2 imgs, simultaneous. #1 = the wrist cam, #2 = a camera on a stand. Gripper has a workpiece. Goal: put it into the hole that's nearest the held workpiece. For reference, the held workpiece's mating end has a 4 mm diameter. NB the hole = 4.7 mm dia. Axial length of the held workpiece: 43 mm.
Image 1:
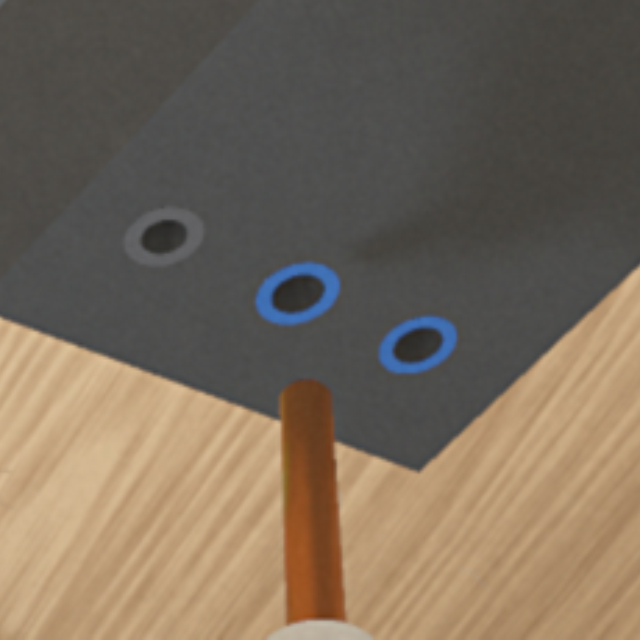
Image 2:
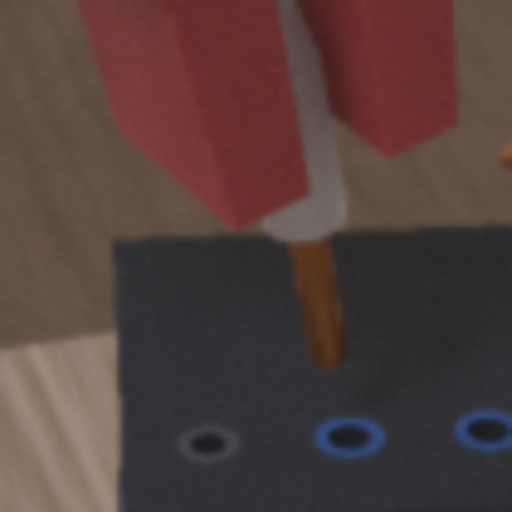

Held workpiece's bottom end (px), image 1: (305, 390)
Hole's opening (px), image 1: (297, 293)
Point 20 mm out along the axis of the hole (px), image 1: (357, 548)
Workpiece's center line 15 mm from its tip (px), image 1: (315, 608)
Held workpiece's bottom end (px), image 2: (330, 360)
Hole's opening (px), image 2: (350, 437)
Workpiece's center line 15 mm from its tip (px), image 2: (309, 241)
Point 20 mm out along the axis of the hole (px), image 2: (351, 269)
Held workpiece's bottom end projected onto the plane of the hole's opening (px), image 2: (330, 437)
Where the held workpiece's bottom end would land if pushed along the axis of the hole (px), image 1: (281, 284)
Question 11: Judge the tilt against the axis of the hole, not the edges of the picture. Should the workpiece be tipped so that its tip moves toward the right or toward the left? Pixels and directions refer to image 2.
Its tip should move toward the left.
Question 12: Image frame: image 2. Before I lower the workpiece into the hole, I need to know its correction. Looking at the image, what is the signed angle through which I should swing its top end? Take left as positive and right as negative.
-8°
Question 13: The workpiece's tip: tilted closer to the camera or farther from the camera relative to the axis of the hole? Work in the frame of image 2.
Farther
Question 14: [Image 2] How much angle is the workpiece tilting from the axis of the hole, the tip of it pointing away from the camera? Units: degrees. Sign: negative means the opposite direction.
6
